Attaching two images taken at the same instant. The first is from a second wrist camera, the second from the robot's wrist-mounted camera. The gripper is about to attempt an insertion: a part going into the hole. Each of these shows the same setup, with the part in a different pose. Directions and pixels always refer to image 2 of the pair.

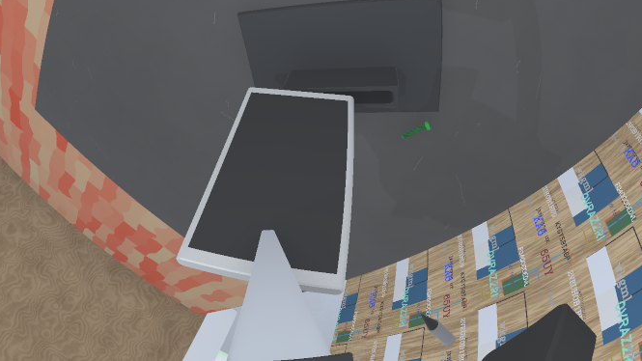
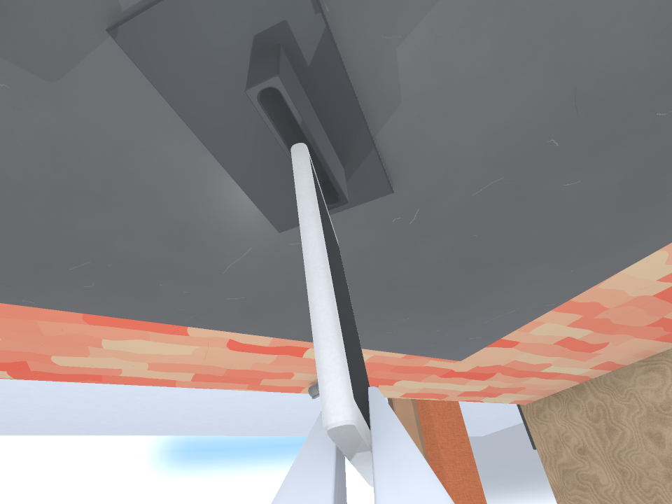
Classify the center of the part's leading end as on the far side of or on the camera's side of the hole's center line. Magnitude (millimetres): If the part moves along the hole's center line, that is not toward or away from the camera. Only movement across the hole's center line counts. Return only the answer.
20.1 mm to the far side
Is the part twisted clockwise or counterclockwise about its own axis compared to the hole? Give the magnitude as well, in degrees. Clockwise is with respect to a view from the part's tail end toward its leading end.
10° clockwise
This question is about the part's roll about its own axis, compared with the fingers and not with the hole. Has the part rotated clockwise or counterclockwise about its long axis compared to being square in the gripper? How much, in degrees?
0°

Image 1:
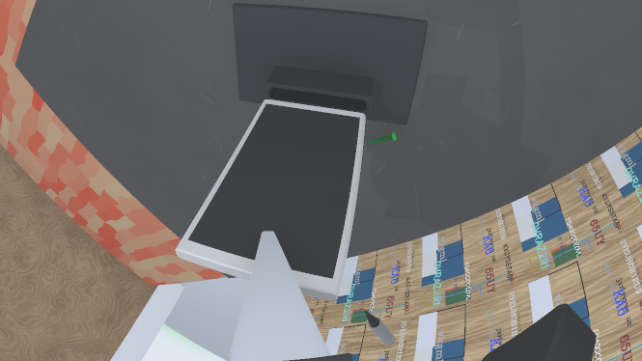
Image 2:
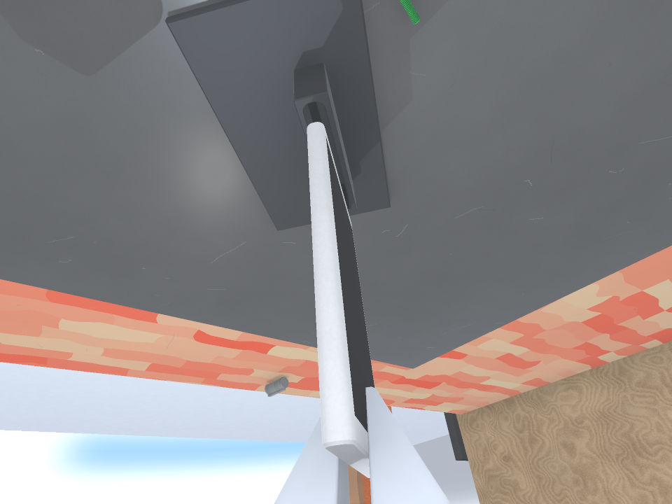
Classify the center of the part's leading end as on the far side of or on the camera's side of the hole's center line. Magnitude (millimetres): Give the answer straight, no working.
0.0 mm
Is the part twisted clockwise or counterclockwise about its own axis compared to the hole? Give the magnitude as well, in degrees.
0°
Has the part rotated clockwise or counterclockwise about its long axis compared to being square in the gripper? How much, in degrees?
0°
